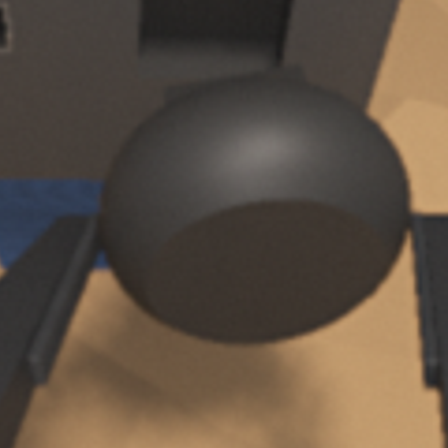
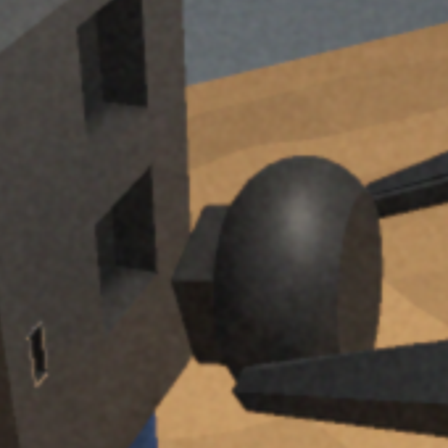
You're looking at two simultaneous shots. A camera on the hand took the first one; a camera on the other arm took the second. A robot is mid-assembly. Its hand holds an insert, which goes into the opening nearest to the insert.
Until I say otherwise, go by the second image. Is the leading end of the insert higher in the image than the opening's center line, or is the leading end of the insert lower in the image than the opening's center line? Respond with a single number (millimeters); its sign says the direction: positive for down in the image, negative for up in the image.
4.4
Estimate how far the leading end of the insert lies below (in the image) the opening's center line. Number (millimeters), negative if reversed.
4.4
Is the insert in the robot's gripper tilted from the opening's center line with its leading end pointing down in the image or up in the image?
down
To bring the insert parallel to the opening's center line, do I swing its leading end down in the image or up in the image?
up
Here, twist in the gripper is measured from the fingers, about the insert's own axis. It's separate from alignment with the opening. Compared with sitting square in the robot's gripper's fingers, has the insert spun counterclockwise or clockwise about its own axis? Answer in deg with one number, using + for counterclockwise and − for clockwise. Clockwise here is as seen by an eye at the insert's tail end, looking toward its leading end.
1.2
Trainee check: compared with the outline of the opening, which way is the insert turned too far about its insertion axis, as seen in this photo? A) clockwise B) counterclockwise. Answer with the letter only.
B
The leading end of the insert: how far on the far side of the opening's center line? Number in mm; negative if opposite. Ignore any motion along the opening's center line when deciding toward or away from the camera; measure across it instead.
9.8
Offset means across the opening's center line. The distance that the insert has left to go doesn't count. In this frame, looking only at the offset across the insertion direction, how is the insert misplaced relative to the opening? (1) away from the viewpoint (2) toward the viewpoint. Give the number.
1
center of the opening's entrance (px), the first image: (213, 32)
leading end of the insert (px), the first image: (240, 120)
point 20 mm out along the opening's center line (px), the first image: (214, 113)
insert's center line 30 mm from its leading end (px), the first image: (260, 244)
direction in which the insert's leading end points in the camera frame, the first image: [-0.19, -0.75, 0.64]
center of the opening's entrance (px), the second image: (128, 251)
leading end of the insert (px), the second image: (198, 284)
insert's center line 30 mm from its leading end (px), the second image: (327, 288)
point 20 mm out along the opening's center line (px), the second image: (210, 266)
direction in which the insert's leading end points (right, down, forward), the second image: [-0.90, -0.08, 0.43]
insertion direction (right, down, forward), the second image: [-0.89, -0.22, 0.41]
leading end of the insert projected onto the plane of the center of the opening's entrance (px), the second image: (140, 273)
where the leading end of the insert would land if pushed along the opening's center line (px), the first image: (238, 63)
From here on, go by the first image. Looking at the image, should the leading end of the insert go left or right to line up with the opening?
left
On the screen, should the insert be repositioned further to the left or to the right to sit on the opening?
It should be repositioned further to the left.
